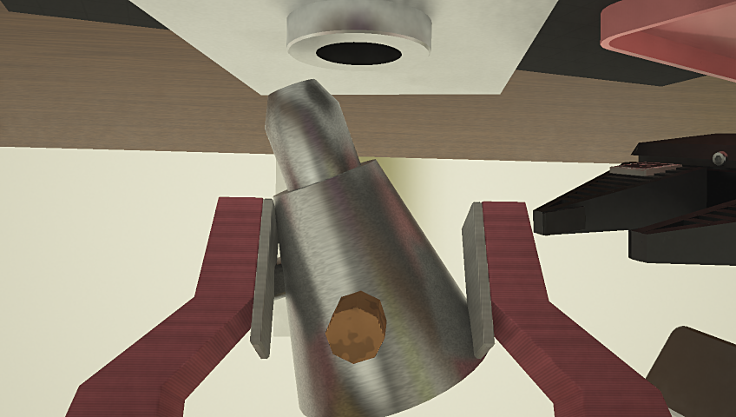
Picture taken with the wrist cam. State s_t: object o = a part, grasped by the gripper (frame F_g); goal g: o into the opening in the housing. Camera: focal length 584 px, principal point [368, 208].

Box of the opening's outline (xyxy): [315, 41, 401, 65]
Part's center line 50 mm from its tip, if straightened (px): [287, 340]
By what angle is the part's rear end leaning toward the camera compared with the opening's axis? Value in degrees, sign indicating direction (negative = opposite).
-6
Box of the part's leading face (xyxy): [268, 78, 315, 96]
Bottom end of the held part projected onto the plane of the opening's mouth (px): [292, 61]
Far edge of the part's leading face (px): [292, 90]
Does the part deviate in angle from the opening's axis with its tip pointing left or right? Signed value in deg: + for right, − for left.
-21
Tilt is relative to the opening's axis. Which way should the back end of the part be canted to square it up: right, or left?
It should be canted left.
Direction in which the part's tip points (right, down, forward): [-0.34, -0.93, -0.12]
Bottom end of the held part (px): [291, 87]
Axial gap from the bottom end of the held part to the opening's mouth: 5.2 mm
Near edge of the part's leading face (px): [291, 84]
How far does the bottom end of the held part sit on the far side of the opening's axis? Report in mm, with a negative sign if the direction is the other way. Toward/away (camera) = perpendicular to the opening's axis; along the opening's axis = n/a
6.9
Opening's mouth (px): [358, 54]
